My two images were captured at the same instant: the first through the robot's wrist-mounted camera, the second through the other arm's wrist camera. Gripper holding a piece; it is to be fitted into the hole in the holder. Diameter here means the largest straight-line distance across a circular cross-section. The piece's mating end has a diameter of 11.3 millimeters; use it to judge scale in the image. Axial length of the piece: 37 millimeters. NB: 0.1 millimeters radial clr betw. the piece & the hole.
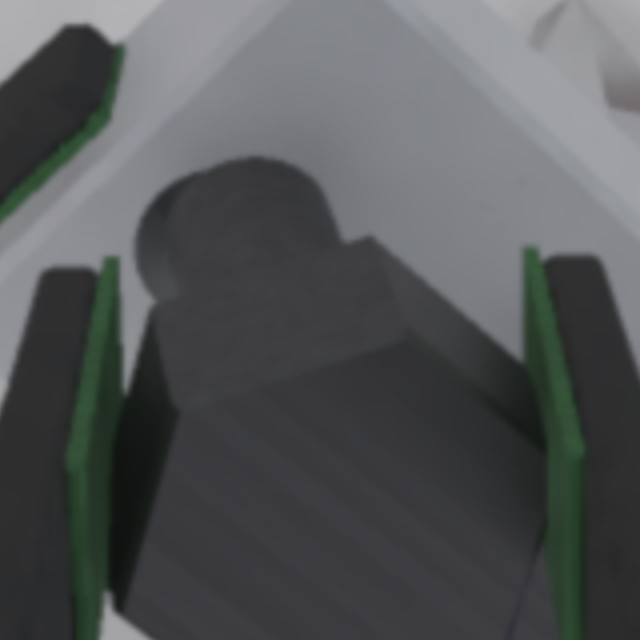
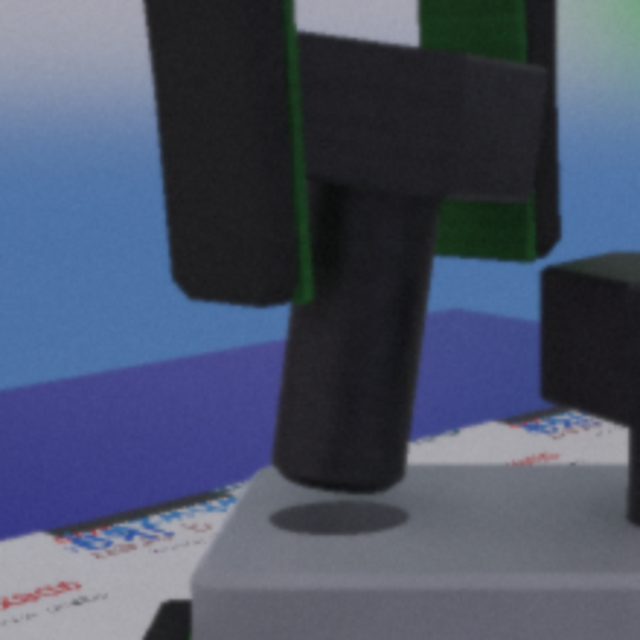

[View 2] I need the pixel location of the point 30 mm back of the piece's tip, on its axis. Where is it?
[382, 125]

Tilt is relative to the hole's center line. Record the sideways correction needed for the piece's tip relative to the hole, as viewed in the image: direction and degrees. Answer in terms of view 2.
Right, 8°

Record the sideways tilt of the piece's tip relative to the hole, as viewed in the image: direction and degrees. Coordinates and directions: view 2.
Left, 8°

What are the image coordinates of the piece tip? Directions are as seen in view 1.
[247, 226]

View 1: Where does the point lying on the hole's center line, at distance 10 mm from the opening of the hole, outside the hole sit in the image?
[221, 312]

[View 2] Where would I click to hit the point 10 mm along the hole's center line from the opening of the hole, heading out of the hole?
[338, 398]

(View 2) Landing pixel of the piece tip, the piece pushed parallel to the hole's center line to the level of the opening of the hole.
[336, 508]

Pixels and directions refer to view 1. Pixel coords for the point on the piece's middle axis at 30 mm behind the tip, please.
[323, 474]

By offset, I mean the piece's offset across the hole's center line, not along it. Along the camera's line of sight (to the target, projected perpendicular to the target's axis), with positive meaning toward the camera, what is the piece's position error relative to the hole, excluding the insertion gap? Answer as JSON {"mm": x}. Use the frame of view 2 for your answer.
{"mm": -3.1}

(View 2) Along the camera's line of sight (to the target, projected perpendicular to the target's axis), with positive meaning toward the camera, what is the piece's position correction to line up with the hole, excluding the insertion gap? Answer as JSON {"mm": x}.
{"mm": 3.1}

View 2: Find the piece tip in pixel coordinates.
[336, 481]

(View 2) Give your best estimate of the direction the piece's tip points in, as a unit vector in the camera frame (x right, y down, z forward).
[-0.14, 0.99, 0.10]

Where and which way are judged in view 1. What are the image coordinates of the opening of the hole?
[219, 248]

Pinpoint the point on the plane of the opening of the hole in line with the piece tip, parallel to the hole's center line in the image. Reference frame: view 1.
[246, 212]

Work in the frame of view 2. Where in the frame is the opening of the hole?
[339, 517]
